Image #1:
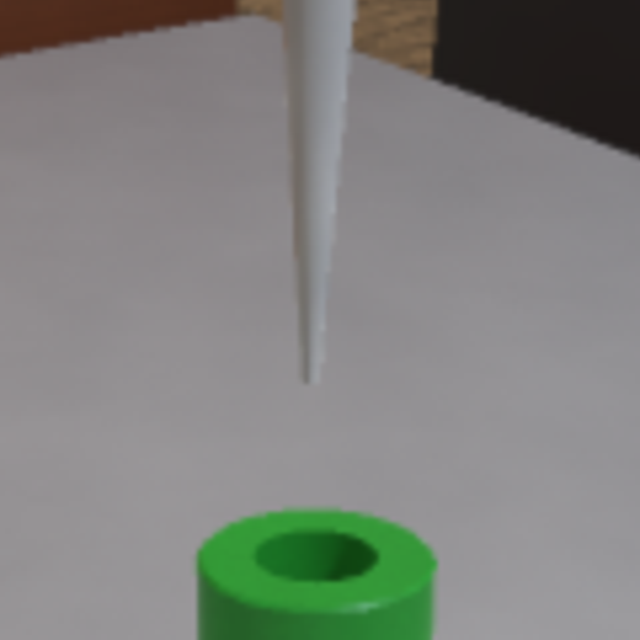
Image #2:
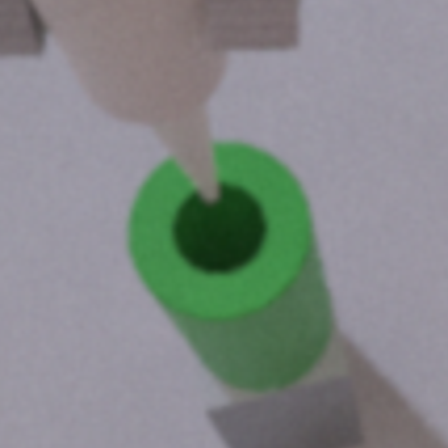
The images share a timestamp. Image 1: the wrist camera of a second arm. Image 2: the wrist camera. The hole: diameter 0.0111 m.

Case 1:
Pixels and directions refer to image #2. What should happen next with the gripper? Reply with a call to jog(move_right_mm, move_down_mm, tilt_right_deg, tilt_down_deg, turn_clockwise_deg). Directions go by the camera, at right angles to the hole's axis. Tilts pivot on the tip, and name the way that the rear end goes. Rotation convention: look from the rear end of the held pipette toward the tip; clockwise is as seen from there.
jog(-0.8, 0.0, 0, 0, 0)

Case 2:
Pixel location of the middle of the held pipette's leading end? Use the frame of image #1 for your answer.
(310, 380)

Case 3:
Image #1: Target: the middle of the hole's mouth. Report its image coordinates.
(316, 555)

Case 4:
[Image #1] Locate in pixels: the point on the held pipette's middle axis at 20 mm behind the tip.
(314, 155)

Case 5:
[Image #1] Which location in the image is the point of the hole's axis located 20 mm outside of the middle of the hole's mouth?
(320, 344)

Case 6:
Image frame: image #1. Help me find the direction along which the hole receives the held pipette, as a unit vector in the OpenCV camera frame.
[-0.06, 0.91, 0.41]

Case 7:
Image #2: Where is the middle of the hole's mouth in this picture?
(219, 228)

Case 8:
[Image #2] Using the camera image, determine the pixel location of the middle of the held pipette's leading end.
(211, 193)

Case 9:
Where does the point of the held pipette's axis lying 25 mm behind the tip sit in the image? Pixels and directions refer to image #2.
(183, 127)

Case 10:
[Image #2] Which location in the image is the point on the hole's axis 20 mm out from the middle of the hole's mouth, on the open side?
(200, 185)

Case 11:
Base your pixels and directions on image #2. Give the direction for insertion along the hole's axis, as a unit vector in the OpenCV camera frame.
[-0.06, 0.27, 0.96]

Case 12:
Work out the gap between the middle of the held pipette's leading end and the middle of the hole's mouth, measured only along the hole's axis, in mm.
17

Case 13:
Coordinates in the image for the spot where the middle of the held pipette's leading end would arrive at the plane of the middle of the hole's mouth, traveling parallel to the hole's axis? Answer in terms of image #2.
(226, 229)

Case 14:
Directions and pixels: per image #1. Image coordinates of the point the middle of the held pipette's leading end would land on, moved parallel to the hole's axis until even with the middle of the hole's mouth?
(307, 556)
